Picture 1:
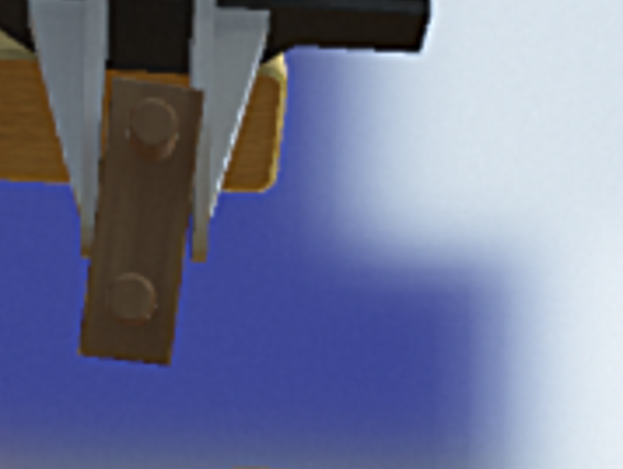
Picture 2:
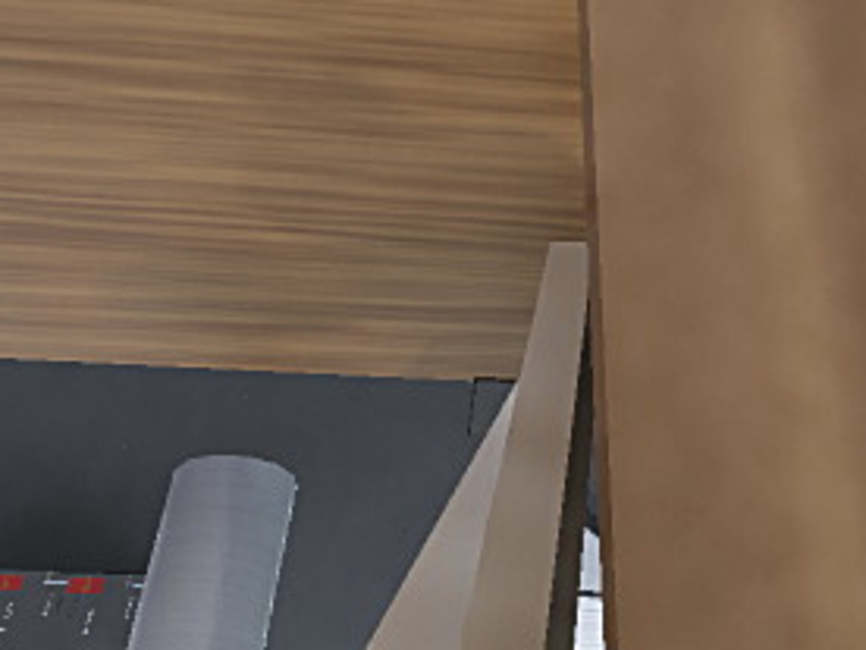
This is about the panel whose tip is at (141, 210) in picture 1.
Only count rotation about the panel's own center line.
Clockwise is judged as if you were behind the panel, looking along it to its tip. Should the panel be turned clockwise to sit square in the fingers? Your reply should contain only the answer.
Yes

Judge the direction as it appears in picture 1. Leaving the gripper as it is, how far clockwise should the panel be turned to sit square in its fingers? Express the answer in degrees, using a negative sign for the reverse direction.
-5

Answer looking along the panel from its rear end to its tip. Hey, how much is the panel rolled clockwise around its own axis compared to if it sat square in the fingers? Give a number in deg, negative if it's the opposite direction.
-5
